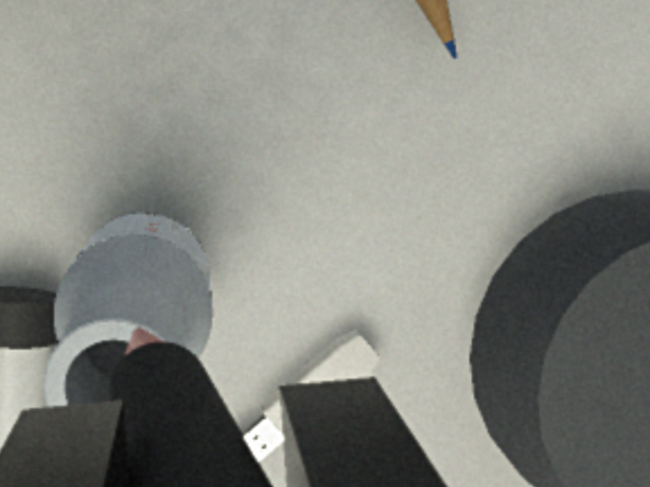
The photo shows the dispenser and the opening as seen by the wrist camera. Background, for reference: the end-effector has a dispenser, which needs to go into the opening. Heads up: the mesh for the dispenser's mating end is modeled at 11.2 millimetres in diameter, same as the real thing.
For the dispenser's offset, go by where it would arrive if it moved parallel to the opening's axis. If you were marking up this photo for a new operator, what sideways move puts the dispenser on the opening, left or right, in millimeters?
Left, 4.6 mm
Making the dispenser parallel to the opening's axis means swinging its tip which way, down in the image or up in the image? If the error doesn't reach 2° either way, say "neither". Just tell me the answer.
neither
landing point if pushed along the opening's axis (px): (140, 329)
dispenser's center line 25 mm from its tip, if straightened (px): (129, 373)
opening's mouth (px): (114, 387)
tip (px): (138, 334)
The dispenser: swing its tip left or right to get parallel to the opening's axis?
right
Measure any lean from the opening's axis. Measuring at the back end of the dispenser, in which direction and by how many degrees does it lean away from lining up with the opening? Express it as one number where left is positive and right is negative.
-7°
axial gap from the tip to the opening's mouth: 3.6 mm
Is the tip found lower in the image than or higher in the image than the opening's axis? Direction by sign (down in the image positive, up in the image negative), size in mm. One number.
-9.8
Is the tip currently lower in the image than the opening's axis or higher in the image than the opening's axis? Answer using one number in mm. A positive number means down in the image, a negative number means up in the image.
-9.8
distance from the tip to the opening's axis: 10.8 mm
